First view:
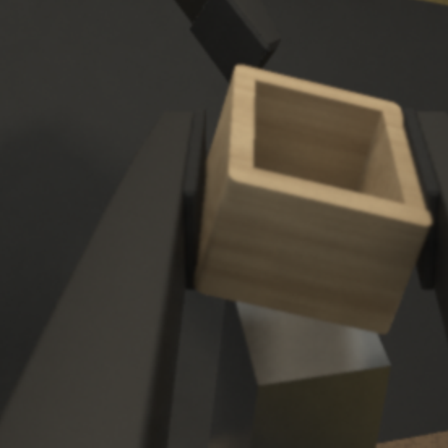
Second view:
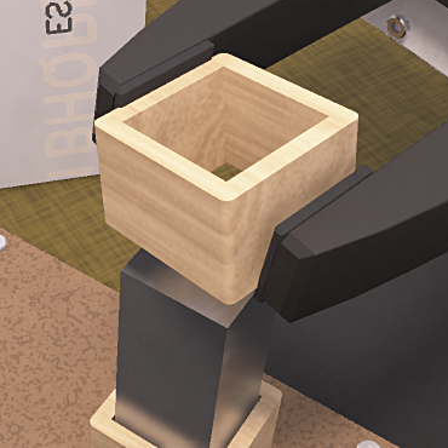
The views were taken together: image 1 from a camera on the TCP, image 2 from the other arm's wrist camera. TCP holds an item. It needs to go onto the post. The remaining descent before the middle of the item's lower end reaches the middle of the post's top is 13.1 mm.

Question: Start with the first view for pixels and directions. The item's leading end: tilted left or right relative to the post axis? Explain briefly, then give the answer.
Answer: Leading end at [288, 239]
10 mm back along its center line: [307, 183]
If it were straight, that would be at [296, 181]
The difference has a component of 11.4 px right
At about 6.94 px/mm, that's 11.4 / 6.94 = 1.6 mm
Its upper end leans asin(1.6 / 10) = 9° that way, so its leading end points left
=> left

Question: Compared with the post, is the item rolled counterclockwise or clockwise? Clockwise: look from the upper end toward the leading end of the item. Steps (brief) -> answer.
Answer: Across its leading end, its midline runs from [200, 218] to [376, 259]
Matched to the post, that would run from [201, 236] to [370, 242]
So it's rolled about 14° clockwise
=> clockwise
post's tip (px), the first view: [305, 316]
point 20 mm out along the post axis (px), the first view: [321, 205]
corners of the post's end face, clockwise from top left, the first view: [228, 273], [344, 259], [391, 365], [258, 385]
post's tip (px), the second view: [205, 259]
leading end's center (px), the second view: [227, 219]
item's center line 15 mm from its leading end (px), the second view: [225, 137]
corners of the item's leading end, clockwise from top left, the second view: [101, 221], [226, 146], [356, 216], [229, 309]
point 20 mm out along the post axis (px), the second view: [216, 170]
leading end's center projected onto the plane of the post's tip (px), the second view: [220, 276]
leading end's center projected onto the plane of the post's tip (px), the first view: [279, 310]

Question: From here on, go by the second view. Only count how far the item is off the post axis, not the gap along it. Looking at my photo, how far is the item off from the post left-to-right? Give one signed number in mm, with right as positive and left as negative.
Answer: +2.7 mm

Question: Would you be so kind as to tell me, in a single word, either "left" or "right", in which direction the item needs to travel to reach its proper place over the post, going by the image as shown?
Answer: left
